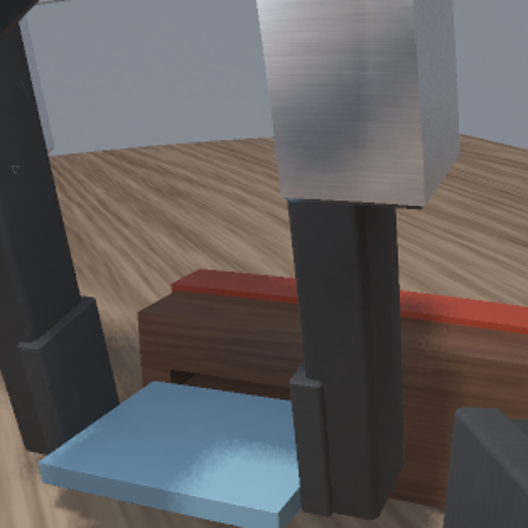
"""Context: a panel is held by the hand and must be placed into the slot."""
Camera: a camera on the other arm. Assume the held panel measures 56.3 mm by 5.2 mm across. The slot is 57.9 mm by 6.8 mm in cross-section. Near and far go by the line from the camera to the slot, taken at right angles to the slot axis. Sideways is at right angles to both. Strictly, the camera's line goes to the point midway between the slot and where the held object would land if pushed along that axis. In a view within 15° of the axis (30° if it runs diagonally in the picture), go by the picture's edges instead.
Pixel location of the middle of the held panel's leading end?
(253, 404)
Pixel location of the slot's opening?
(270, 397)
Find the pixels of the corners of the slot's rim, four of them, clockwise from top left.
(170, 369), (379, 402), (378, 427), (171, 392)
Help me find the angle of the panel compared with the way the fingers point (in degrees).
79 deg
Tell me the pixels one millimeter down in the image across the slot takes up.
3.9
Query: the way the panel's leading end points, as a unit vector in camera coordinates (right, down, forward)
[0.47, -0.41, 0.79]
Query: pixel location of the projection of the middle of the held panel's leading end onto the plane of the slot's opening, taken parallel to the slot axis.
(266, 392)
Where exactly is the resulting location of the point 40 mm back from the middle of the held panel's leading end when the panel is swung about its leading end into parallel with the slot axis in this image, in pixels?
(173, 475)
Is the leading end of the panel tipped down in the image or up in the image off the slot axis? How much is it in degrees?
0 deg
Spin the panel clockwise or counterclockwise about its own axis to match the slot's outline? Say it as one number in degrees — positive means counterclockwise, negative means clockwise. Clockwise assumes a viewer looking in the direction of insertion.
-1
